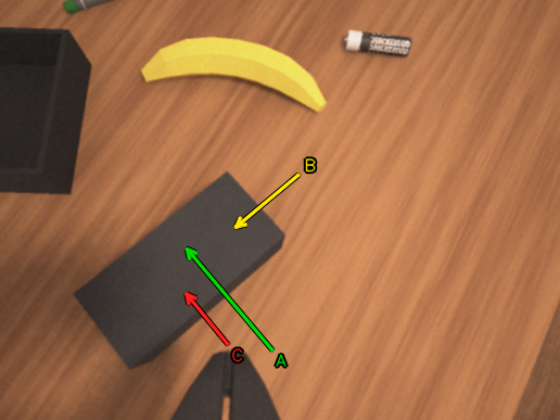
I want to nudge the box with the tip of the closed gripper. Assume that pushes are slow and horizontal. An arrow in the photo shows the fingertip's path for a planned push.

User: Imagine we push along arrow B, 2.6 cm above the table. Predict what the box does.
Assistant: It slides along with almost no turn.
